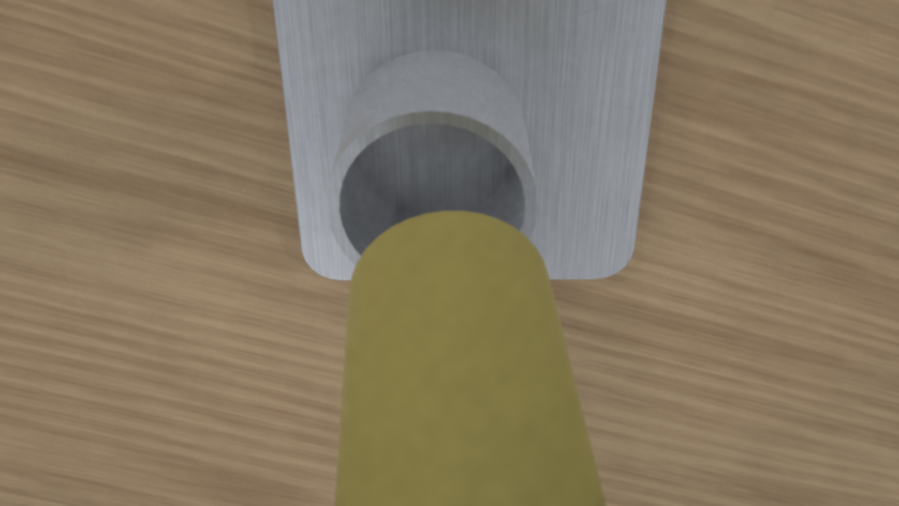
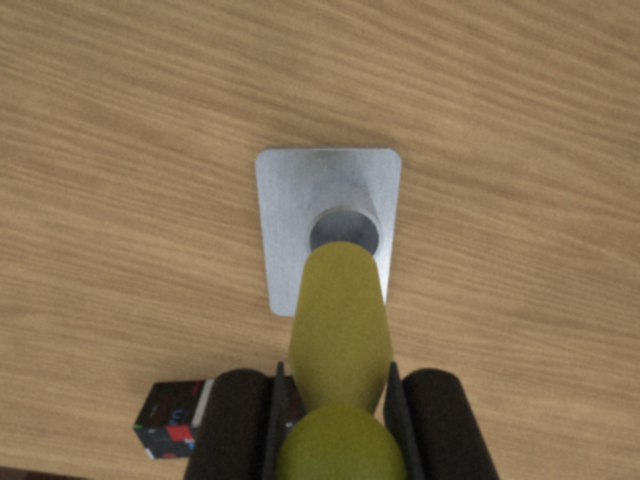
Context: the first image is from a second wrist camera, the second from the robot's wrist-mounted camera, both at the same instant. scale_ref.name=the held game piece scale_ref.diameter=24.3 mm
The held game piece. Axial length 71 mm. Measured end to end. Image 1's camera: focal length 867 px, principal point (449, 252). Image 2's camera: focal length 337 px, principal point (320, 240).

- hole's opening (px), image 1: (432, 209)
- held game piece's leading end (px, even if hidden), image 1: (449, 293)
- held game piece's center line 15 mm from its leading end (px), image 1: (457, 378)
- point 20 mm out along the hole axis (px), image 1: (429, 290)
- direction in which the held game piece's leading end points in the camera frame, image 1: [-0.05, -0.57, 0.82]
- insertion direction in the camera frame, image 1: [0.00, -0.54, 0.84]
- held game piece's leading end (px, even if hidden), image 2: (340, 273)
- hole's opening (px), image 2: (344, 241)
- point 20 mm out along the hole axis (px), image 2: (347, 272)
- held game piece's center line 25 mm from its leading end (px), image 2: (340, 327)
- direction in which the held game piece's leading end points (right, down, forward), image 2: [0.05, -0.47, 0.88]
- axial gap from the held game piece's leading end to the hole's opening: 20.5 mm
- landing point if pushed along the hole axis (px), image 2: (337, 241)
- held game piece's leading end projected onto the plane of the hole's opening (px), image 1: (449, 209)
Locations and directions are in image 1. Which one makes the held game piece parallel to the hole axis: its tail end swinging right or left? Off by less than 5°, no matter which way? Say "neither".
neither
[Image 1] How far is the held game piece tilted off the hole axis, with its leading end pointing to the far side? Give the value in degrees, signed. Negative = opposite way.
-2
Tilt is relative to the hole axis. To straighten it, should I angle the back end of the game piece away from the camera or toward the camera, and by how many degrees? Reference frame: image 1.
Toward the camera, 2 degrees
